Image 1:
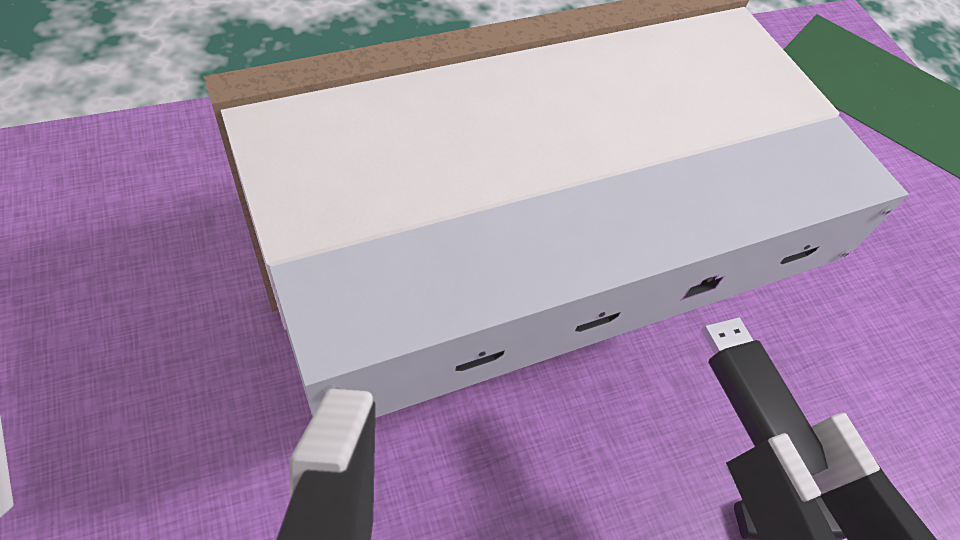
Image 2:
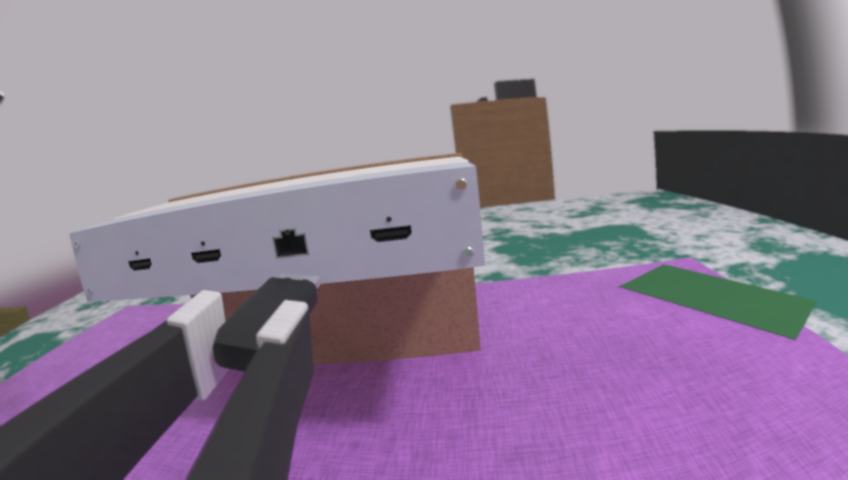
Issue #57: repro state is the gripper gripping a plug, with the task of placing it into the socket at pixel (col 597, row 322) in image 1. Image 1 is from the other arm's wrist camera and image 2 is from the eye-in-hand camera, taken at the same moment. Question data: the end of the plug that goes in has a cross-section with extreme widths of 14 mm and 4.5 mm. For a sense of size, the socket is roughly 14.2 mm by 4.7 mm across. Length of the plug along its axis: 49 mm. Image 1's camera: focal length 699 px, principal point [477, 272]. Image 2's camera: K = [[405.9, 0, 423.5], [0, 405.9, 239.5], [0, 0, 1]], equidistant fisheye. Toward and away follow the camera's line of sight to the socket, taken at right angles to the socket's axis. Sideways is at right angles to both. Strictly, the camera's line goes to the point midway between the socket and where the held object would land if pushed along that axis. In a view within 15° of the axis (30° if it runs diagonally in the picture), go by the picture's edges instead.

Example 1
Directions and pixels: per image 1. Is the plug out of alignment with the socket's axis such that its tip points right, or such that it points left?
right

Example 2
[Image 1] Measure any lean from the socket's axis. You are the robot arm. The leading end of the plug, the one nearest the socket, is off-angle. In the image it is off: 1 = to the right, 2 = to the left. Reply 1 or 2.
1

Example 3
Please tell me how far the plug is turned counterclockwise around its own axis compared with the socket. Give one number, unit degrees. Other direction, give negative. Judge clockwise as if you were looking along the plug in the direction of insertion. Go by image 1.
-11

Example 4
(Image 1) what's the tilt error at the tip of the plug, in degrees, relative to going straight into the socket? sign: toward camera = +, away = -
+2°

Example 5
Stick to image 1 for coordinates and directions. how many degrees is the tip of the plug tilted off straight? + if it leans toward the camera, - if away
+2°

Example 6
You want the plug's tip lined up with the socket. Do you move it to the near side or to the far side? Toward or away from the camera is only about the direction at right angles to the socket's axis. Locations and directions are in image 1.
near side

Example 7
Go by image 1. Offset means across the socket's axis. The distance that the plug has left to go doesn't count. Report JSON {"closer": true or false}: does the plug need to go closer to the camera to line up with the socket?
{"closer": true}

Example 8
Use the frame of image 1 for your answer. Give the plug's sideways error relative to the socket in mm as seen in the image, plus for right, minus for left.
+30.0 mm
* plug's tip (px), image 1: [718, 324]
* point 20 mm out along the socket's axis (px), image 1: [630, 384]
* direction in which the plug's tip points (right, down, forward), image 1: [-0.35, -0.83, 0.43]
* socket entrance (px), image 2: [206, 256]
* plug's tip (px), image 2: [300, 280]
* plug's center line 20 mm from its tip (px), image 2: [279, 306]
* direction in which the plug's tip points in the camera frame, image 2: [0.04, -0.28, 0.96]
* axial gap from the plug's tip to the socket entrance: 8.9 mm
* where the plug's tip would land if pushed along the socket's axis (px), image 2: [308, 272]
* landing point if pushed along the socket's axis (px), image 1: [703, 300]
